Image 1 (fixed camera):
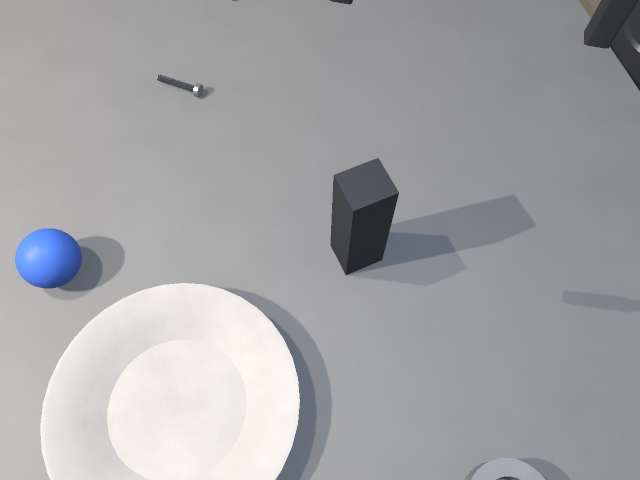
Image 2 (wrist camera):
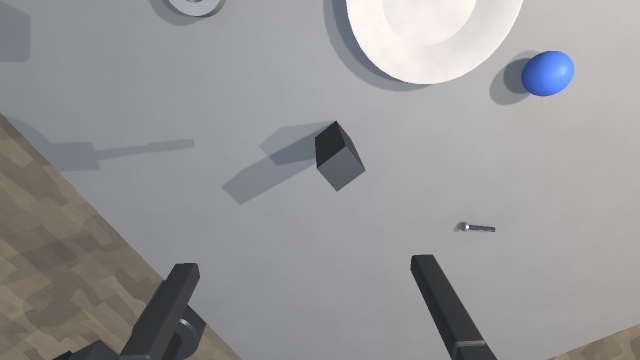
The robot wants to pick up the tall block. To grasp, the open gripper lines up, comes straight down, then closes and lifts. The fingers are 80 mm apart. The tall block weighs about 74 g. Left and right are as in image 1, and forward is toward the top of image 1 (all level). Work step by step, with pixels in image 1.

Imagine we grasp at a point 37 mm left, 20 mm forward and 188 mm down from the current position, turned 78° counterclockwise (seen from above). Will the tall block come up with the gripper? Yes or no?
Open fingertips: [313, 269] and [363, 173]
Their height above the table: 58 mm
Way in: clear.
The fingers overlap it by 41 mm from their tips.
They meet a corner or a slope.
That's too steep for friction to hold.
Answer: No
